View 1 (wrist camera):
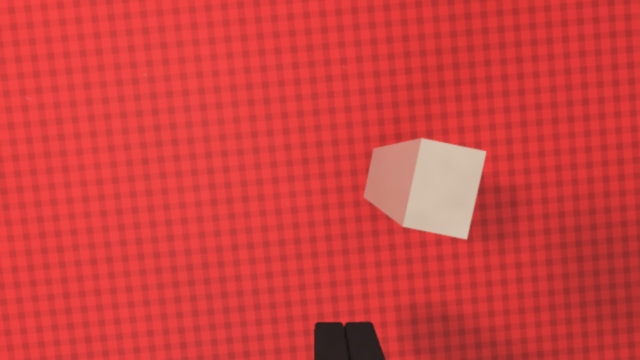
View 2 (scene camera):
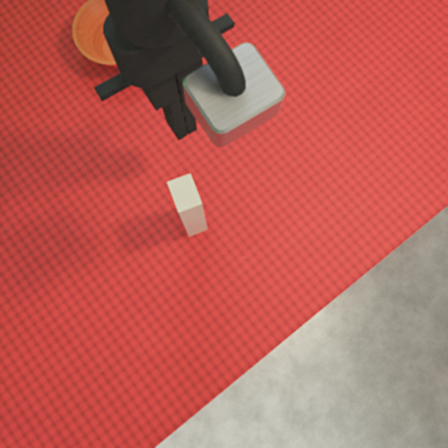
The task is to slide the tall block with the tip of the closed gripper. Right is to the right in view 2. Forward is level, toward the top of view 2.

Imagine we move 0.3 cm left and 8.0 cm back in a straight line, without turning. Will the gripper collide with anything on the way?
Yes
